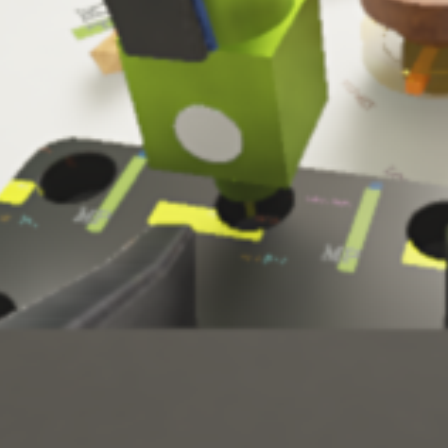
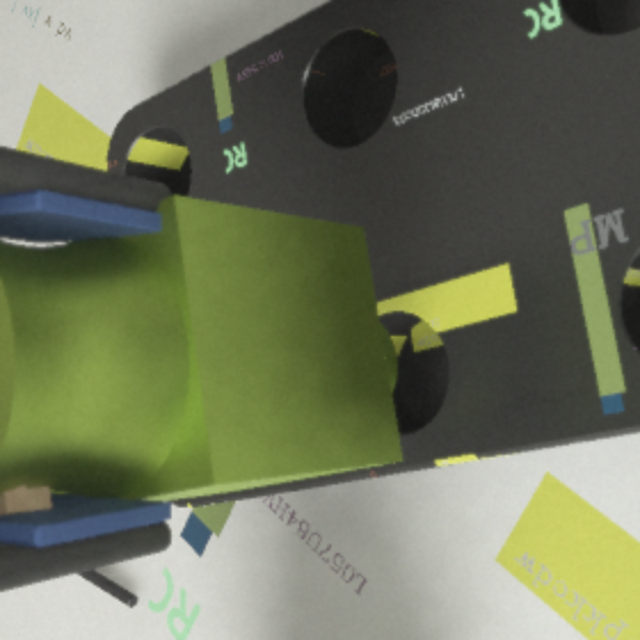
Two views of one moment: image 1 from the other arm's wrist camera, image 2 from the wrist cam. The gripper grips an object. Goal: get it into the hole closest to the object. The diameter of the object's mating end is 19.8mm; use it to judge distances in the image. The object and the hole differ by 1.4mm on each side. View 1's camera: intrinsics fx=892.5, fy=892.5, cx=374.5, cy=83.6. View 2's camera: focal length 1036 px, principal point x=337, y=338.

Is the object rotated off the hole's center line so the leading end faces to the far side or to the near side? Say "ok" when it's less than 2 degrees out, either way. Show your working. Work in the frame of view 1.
If it were straight, the object would be seen about 48° from end-on
It's seen about 48° from end-on
Its back end leans 48 - 48 = 0°
Answer: ok
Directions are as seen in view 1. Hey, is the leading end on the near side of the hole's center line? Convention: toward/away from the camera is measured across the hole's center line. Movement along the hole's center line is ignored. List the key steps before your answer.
View 1: leading end at x=250, y=177, hole at x=254, y=202
View 2: leading end at x=353, y=366, hole at x=395, y=372
Let g be the gap along the axis, d the offset away from view 1's camera, and s the offset to the right in view 1
s ≈ 0.2 mm
In view 1 it looks 6.8 mm out along the axis: 0.72 g + 0.69 d = 6.8
In view 2 it looks 7.2 mm out along the axis: 0.58 g - 0.49 d + 0.65 s = 7.2
Solving: g = 10.9 mm, d = -1.5 mm
Answer: Yes
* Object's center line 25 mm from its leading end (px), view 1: x=238, y=106
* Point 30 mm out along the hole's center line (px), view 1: x=240, y=120
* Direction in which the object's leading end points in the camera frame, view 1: [0.04, 0.80, 0.60]
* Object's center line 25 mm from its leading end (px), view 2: x=256, y=366
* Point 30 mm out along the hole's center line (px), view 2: x=286, y=373
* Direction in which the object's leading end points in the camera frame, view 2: [0.62, 0.02, 0.78]
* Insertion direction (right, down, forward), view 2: [0.62, 0.02, 0.78]
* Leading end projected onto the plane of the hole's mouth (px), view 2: x=390, y=365
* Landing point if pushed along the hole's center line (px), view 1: x=255, y=206
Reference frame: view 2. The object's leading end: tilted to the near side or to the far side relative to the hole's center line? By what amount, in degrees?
0 degrees
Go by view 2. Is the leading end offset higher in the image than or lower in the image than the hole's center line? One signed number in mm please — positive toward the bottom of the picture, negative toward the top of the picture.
-1.2
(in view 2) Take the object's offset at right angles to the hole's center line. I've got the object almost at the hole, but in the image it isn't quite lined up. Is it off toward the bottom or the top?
top
